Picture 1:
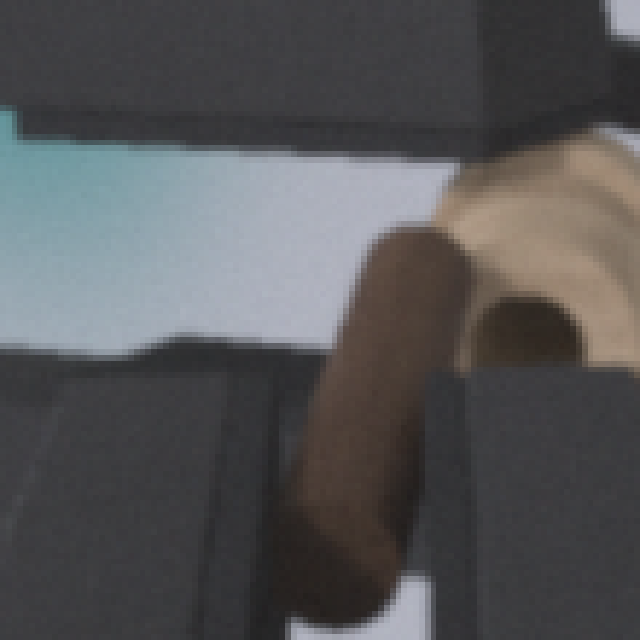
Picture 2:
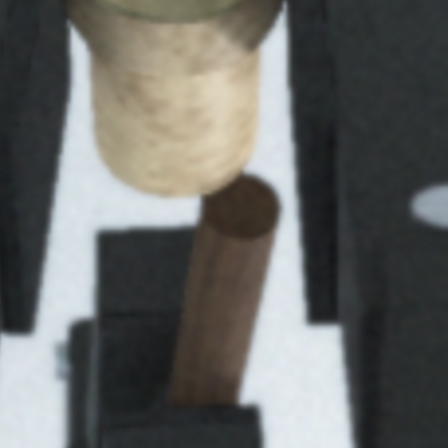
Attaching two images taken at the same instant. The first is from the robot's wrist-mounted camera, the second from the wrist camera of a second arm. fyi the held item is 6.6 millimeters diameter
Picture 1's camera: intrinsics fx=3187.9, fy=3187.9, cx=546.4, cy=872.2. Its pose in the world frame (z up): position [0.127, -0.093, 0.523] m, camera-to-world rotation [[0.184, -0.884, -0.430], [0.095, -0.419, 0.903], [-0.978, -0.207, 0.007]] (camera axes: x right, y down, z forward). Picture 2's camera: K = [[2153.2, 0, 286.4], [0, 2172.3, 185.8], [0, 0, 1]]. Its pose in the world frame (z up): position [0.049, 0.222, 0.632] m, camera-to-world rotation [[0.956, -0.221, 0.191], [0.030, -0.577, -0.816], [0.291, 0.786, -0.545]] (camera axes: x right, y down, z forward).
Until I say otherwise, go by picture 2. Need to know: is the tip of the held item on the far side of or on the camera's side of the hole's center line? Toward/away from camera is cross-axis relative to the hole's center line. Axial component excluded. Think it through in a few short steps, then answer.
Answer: Picture 2: tip at (241, 205), hole at (175, 129)
Picture 1: tip at (418, 279), hole at (526, 351)
Let g be the gap along the axis, d the offset away from picture 2's camera, and s the offset to the right in picture 2
s ≈ 5.3 mm
In picture 2 it looks 6.0 mm out along the axis: 0.58 g - 0.81 d + 0.02 s = 6.0
In picture 1 it looks -6.9 mm across the axis (right is positive): 0.93 d - 0.36 s = -6.9
Solving: g = 2.7 mm, d = -5.4 mm
So: camera's side
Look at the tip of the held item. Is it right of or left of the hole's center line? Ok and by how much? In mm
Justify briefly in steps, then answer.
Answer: Tip at (241, 205), hole at (175, 129)
Gap along the axis ≈ 2.6 mm
Pushed straight in, it lands at (242, 186)
Its miss has a component of 66.8 px right
Scale that way ≈ 12.63 px/mm
Offset = 66.8 / 12.63 = 5.3 mm
So: 5.3 mm right
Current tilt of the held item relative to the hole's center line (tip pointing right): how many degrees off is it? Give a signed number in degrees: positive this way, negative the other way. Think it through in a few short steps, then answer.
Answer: Tip at (241, 205)
30 mm back along its center line: (205, 389)
If it were straight, that would be at (235, 388)
The difference has a component of 29.7 px left
At about 10.99 px/mm, that's 29.7 / 10.99 = 2.7 mm
Its back end leans asin(2.7 / 30) = 5° that way, so its tip points right
So: +5
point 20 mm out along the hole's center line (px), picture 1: (495, 458)
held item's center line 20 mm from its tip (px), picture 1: (376, 415)
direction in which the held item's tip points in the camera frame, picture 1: [0.07, -0.50, 0.86]
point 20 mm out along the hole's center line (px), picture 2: (177, 263)
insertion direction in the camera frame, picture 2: [0.04, -0.56, -0.83]
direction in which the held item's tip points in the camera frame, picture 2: [0.13, -0.56, -0.82]
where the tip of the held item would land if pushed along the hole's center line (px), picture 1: (423, 268)
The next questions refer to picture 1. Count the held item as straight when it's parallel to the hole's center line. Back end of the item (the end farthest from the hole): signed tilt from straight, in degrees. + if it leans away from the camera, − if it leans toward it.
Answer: 5°
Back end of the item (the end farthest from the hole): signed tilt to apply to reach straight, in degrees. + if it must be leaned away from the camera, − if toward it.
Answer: -5°
